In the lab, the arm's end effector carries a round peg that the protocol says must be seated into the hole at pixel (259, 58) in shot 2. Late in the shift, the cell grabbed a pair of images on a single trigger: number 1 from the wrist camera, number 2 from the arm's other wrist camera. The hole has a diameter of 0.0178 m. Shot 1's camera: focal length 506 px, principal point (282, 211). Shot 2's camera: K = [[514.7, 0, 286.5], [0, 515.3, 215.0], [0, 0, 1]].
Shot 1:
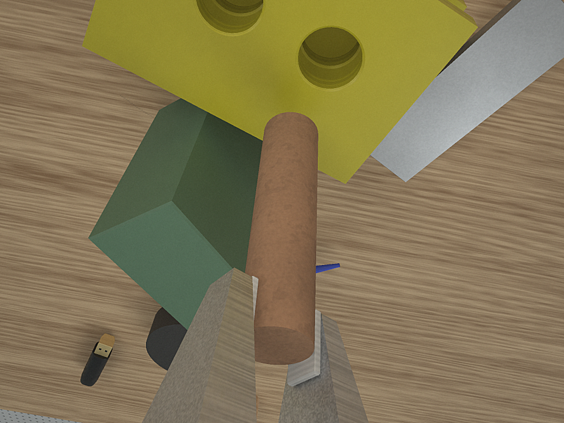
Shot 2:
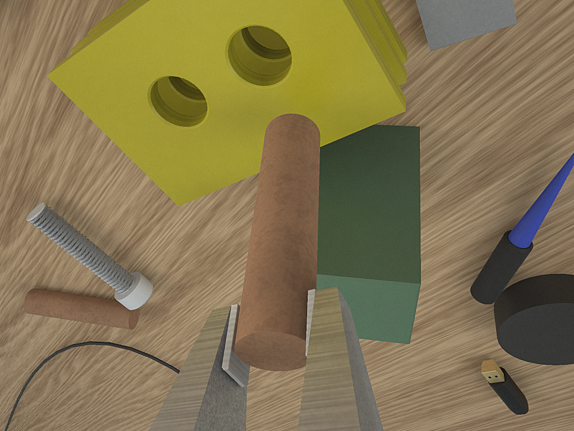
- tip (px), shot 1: (291, 134)
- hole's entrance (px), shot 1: (329, 60)
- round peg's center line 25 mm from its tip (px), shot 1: (286, 197)
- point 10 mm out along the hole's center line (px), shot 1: (329, 76)
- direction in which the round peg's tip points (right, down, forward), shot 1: [0.06, -0.73, 0.68]
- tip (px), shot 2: (292, 136)
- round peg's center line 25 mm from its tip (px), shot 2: (287, 200)
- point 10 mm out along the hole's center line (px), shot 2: (251, 77)
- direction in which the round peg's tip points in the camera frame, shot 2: [0.06, -0.73, 0.68]
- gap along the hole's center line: 11 mm
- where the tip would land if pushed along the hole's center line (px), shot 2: (299, 113)
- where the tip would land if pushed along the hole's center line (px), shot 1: (294, 114)

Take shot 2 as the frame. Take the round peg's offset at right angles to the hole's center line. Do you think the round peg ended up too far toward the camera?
No

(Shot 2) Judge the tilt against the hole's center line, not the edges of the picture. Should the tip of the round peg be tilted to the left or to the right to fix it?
The tip should be tilted to the right.

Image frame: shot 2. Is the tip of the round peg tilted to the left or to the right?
The tip is tilted to the left.

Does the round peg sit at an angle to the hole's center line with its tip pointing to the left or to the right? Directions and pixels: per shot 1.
left

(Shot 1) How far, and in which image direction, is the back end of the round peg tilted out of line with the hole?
2° to the right
